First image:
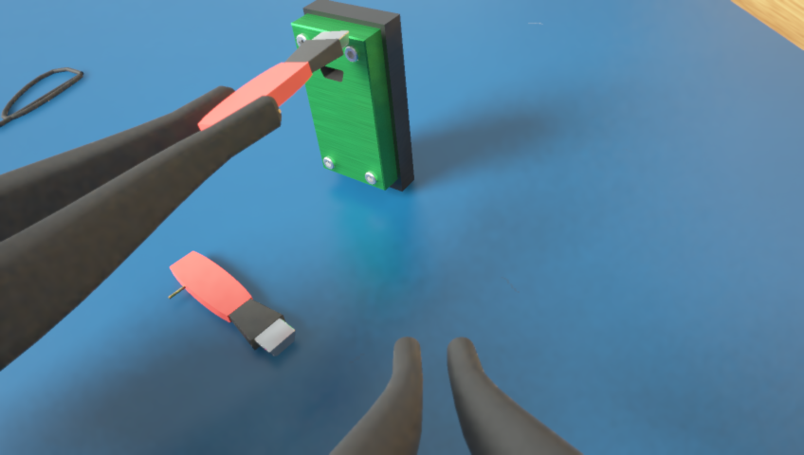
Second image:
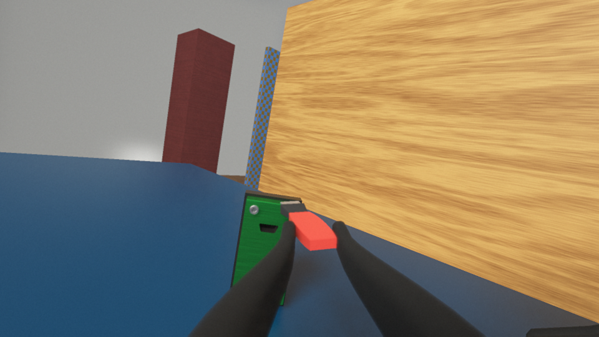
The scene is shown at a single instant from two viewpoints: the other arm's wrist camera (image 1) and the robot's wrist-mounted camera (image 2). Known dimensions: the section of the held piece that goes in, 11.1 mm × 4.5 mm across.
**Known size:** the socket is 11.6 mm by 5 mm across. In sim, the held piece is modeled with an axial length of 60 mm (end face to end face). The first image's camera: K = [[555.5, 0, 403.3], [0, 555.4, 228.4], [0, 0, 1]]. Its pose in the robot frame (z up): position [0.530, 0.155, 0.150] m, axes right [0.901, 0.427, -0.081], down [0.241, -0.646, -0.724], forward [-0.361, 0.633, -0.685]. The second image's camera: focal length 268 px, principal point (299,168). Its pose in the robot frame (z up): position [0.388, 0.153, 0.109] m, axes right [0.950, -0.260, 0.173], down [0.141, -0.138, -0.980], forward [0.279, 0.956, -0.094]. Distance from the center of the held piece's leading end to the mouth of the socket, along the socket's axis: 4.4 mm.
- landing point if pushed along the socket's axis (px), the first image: (345,32)
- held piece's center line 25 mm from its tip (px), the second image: (299,217)
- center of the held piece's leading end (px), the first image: (337,37)
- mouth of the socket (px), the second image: (268,228)
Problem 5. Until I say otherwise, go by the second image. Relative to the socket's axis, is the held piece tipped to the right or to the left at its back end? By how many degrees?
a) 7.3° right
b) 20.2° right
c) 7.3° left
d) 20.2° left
a
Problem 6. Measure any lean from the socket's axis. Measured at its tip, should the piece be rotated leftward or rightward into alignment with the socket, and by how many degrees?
Rightward, 7.3°
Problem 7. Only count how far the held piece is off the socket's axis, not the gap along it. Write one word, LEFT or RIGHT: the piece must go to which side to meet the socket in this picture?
LEFT
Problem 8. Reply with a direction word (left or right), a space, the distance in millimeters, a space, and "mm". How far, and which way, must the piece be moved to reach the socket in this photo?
left 14.5 mm
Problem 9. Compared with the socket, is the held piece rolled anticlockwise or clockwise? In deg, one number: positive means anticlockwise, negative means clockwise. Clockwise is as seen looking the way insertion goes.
9.7
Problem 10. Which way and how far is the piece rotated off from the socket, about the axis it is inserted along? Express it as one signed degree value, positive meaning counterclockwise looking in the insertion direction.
+9.7°
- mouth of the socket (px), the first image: (331,73)
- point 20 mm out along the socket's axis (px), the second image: (268,241)
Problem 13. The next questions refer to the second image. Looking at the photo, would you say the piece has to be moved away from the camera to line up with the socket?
Yes
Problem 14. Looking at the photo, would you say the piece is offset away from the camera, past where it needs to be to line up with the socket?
No
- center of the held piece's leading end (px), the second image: (289,204)
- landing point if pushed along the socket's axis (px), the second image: (288,203)
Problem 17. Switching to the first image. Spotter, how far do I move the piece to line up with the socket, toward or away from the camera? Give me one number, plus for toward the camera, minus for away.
-17.8 mm
